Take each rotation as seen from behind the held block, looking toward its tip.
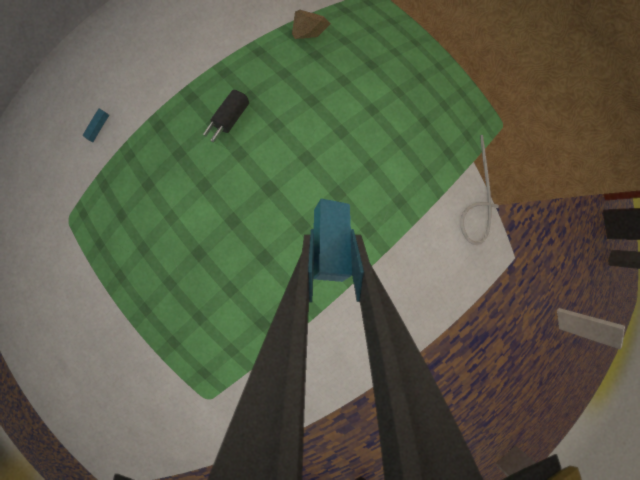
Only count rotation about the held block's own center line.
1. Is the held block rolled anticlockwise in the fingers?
no
